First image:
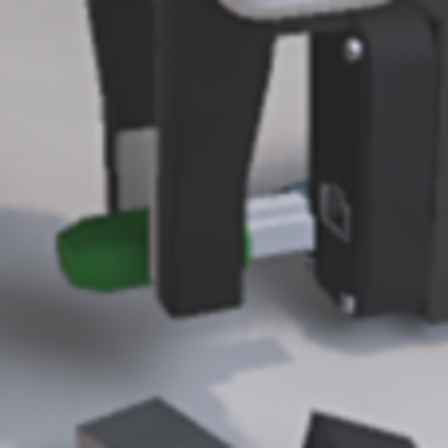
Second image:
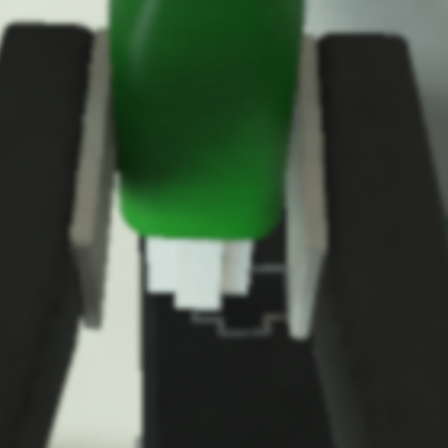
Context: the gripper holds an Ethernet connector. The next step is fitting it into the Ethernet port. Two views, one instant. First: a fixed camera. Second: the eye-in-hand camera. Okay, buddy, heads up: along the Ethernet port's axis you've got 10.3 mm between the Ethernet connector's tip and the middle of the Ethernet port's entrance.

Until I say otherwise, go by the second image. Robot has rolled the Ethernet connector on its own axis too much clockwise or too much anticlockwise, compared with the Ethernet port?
clockwise

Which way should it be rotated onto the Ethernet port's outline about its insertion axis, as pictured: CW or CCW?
CCW

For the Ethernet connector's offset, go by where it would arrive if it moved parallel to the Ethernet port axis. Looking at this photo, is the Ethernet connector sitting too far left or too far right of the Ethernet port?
It's sitting too far left.

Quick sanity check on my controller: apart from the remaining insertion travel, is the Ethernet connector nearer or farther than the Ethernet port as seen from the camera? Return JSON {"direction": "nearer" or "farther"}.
{"direction": "nearer"}

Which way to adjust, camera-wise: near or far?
Far.

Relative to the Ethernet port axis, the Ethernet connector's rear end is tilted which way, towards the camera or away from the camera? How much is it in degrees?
0°
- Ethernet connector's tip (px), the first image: (303, 220)
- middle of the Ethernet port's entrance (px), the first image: (336, 213)
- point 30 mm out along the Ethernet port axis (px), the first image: (205, 235)
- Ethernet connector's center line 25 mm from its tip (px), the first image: (190, 239)
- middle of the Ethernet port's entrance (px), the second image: (241, 293)
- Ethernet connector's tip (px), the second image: (198, 270)
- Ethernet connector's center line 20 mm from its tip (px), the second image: (201, 171)
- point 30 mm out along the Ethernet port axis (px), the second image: (253, 153)
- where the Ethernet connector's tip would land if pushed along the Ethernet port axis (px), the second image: (197, 312)
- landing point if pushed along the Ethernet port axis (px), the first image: (347, 212)

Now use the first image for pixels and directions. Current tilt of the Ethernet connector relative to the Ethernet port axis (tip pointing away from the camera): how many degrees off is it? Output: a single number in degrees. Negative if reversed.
0
